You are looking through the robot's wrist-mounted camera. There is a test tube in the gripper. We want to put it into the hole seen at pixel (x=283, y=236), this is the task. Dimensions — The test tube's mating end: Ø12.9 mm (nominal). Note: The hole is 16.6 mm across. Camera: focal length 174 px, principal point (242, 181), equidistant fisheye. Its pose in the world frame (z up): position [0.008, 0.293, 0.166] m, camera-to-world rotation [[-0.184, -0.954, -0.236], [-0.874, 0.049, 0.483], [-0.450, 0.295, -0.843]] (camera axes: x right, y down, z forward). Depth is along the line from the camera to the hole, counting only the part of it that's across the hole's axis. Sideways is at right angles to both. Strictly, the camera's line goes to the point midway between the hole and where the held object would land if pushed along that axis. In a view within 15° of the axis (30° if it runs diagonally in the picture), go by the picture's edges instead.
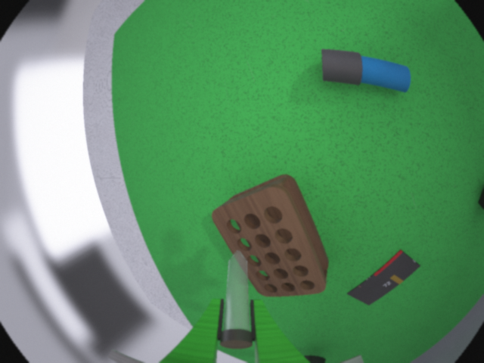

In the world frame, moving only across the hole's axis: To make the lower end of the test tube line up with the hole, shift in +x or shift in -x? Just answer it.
-x
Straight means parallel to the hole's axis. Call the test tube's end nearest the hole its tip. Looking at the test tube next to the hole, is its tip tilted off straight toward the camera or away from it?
Its tip is tilted off away from the camera.
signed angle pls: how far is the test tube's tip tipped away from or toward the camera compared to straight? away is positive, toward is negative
+11°
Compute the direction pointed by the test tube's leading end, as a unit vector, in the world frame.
[0.08, 0.45, -0.89]
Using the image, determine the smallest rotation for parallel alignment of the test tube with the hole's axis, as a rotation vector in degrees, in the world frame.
[-27, 5, 0]
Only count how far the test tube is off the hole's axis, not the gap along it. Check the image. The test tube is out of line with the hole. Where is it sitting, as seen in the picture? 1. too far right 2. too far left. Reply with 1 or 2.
2
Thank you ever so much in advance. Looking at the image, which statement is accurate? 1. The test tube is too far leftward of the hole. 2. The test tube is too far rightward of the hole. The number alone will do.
1
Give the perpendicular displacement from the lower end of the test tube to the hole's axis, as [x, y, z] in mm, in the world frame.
[-7.5, -24.9, 0.0]
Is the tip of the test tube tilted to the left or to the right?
The tip is tilted to the left.
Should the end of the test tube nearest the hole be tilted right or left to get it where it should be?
right
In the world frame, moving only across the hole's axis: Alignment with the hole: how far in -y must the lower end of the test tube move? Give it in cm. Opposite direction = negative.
+2.49
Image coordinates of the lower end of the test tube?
(238, 252)
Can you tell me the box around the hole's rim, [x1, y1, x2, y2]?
[274, 228, 292, 243]
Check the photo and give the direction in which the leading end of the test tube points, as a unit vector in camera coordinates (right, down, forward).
[0.00, -0.31, 0.95]
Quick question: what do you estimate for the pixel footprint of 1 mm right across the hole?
1.1
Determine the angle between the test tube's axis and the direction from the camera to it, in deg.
42°
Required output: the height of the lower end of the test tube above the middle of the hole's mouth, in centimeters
3.73 cm
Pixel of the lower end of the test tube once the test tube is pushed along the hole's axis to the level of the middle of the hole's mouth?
(256, 227)
